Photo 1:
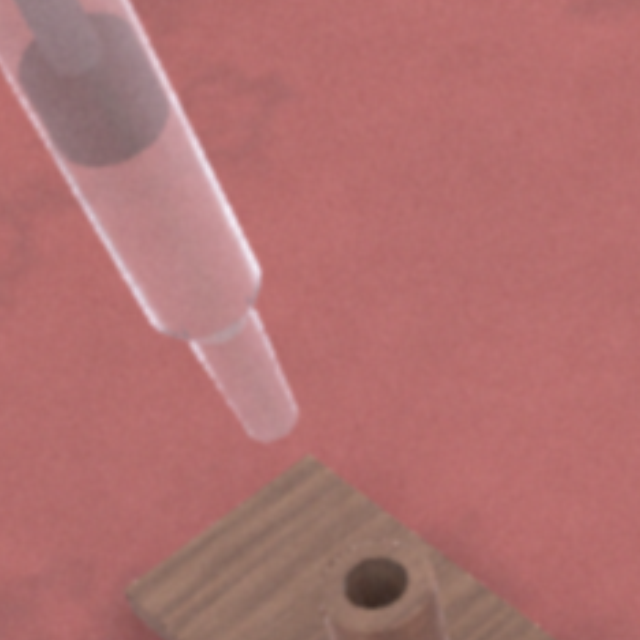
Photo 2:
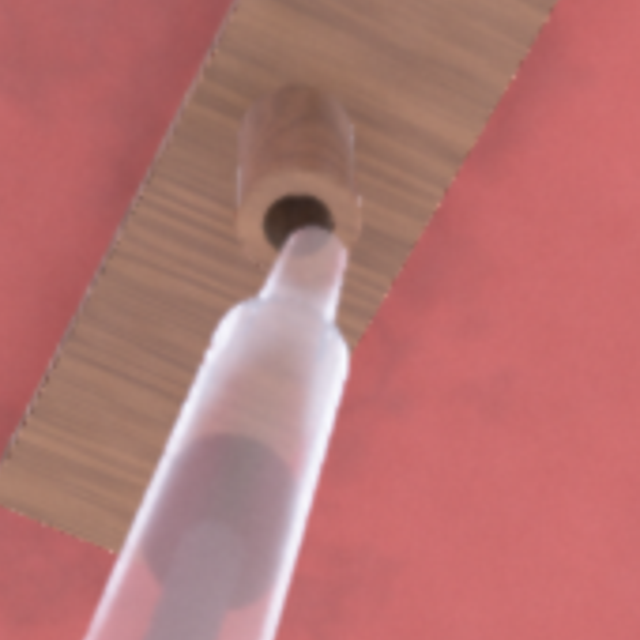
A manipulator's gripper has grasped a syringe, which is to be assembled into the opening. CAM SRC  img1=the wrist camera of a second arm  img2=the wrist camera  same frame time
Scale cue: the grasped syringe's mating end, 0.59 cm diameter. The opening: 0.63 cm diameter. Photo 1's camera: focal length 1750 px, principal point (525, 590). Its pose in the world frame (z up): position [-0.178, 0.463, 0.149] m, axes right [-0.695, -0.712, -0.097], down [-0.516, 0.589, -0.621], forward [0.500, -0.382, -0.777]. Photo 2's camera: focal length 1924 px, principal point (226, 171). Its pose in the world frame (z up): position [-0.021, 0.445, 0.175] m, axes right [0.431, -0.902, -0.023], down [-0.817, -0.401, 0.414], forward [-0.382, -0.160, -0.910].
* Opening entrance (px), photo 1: (375, 583)
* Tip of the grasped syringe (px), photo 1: (271, 418)
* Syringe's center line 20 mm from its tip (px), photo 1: (189, 265)
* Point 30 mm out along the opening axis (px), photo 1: (313, 347)
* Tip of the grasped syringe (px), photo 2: (314, 256)
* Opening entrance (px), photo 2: (298, 225)
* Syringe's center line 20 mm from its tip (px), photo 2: (272, 377)
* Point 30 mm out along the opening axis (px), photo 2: (303, 406)
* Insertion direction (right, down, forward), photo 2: [0.02, -0.41, 0.91]
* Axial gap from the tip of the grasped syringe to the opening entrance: 19 mm
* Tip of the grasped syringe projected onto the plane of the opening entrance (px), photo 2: (310, 154)
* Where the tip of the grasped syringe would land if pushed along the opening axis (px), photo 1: (314, 560)

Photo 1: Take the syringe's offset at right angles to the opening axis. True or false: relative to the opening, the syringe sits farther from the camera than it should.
True

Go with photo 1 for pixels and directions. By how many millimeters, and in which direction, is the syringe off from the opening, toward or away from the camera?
5 mm away from the camera

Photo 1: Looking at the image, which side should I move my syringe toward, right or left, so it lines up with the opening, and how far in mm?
Right, 5 mm

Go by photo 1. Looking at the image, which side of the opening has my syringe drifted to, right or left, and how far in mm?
Left, 5 mm

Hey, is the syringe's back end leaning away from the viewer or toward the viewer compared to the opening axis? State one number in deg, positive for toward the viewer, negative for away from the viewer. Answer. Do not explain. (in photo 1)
6
